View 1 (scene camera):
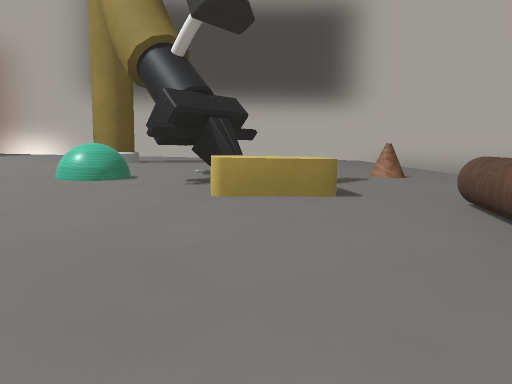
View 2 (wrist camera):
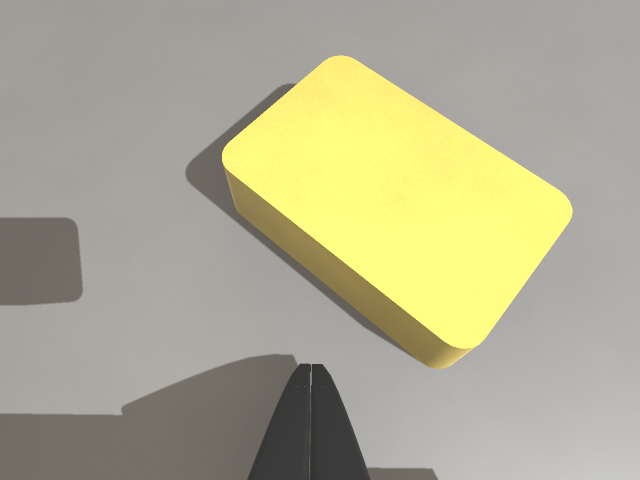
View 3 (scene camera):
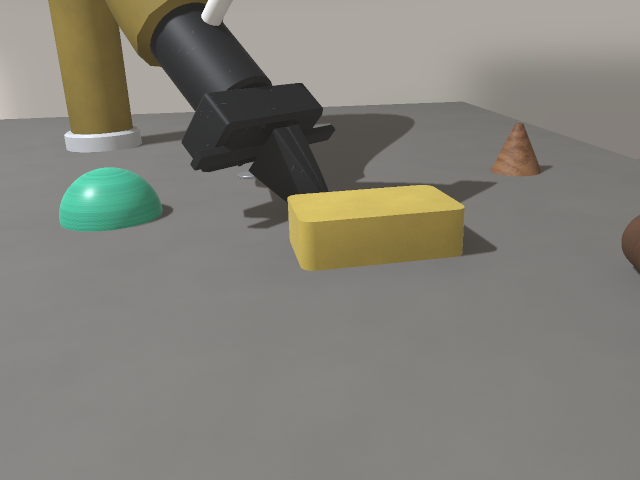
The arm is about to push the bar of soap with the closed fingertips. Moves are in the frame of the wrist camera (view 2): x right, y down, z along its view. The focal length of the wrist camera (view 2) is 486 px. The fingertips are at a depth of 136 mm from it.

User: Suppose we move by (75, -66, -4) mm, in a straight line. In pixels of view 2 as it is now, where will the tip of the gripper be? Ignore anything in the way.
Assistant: (587, 148)

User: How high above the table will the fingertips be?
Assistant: 40 mm

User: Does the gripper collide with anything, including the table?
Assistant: Yes
